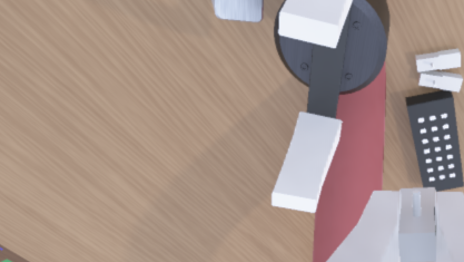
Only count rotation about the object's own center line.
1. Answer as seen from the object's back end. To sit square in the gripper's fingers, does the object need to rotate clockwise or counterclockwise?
clockwise
